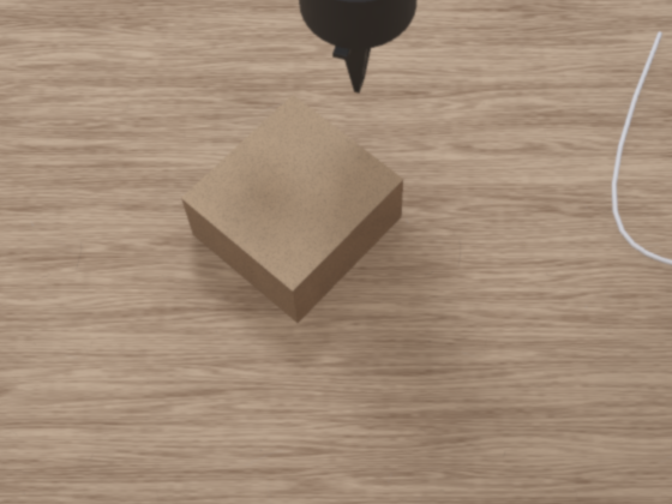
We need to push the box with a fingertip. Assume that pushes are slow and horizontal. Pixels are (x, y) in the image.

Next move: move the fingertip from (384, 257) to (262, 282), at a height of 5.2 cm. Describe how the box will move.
It slides, and turns clockwise by about 20° (seen from above).
